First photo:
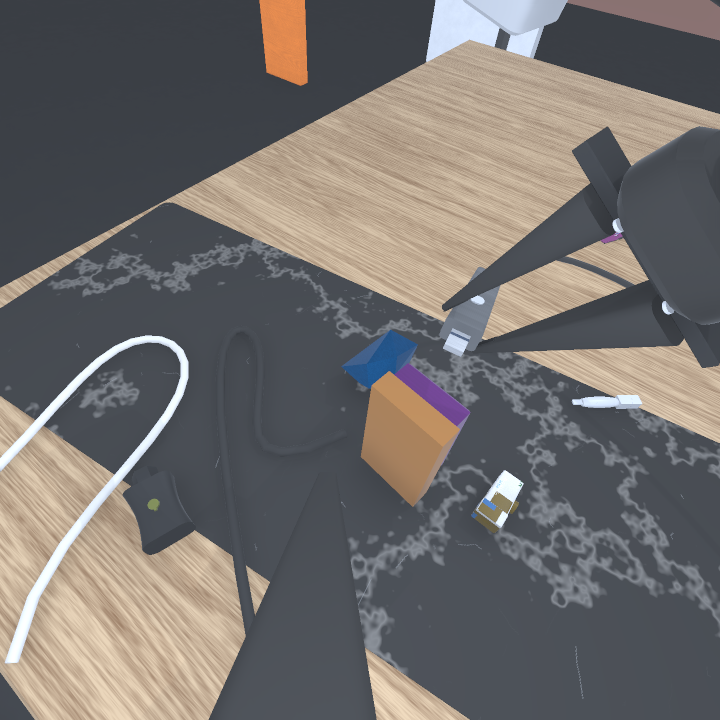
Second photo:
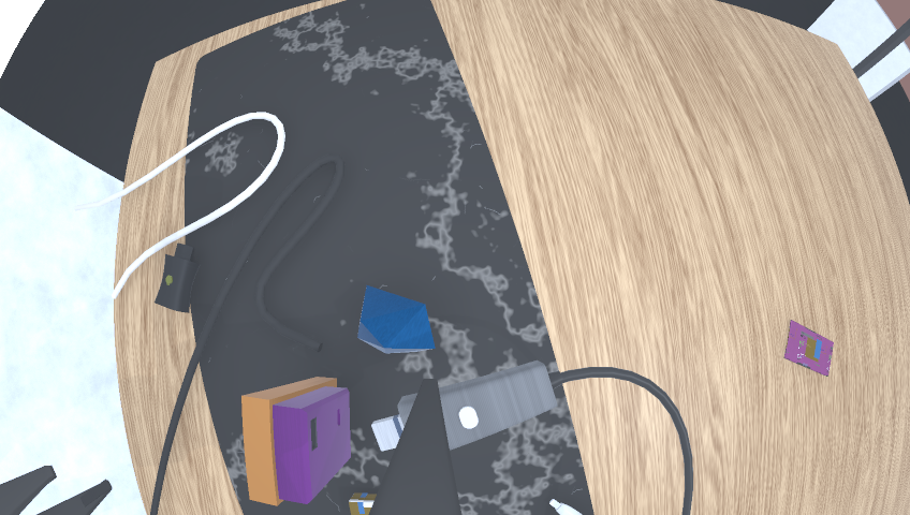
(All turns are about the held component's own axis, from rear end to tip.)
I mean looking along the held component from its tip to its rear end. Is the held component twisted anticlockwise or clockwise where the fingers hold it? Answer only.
anticlockwise
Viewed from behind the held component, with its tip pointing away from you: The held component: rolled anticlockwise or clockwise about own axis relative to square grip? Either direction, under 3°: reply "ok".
clockwise
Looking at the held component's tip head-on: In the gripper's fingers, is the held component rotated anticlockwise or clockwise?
anticlockwise
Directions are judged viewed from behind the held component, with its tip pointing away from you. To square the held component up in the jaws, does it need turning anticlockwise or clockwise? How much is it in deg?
29.9° anticlockwise
